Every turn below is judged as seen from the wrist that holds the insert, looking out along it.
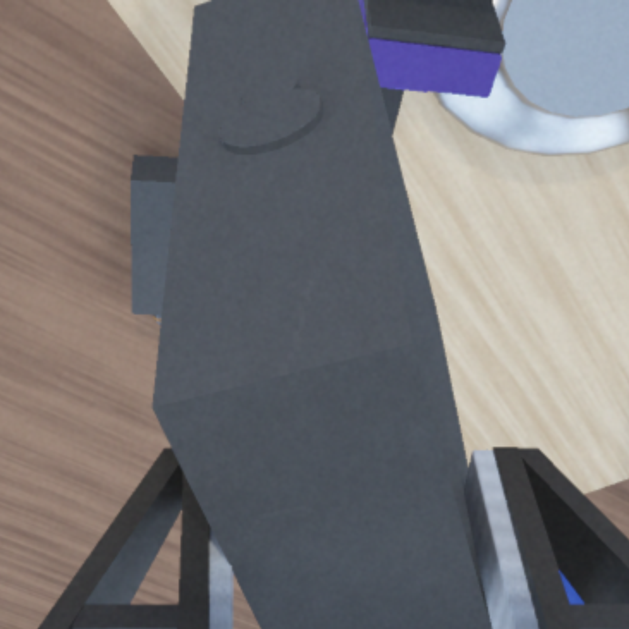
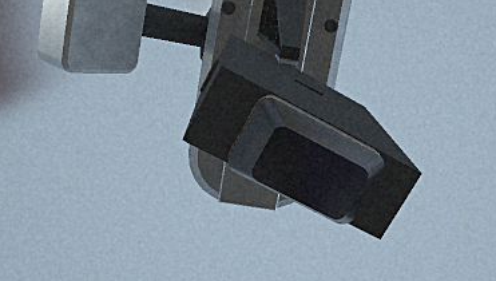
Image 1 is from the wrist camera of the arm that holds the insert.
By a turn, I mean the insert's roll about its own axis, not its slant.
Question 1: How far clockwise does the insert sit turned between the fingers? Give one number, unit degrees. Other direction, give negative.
-19
